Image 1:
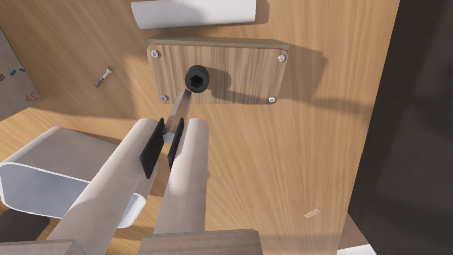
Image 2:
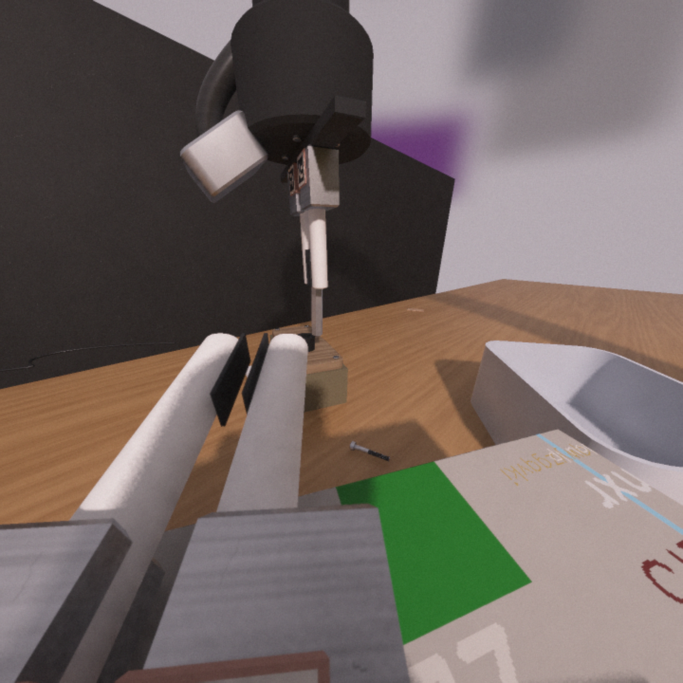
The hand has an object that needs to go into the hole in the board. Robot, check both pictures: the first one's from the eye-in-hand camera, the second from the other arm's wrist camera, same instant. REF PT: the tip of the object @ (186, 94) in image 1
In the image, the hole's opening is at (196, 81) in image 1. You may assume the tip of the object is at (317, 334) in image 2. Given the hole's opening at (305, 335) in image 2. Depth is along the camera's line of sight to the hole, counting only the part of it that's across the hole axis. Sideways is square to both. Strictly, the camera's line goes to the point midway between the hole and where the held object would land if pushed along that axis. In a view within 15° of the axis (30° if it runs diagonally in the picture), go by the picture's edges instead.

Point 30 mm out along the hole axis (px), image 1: (191, 101)
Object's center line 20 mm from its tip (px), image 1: (181, 108)
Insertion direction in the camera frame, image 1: [-0.07, -0.58, 0.81]
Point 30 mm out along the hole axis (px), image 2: (304, 300)
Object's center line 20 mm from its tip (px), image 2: (317, 311)
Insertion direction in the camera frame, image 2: [-0.02, 0.93, 0.37]
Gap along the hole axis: 2 mm
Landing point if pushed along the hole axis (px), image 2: (317, 337)
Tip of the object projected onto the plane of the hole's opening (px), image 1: (186, 93)
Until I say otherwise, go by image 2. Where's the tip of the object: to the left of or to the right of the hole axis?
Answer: Right
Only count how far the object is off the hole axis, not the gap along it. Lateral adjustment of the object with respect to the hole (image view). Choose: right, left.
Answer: Left
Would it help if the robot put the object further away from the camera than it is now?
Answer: Yes
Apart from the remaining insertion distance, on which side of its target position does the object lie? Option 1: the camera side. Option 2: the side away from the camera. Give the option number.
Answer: 1
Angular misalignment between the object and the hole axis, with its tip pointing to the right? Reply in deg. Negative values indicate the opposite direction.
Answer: -1
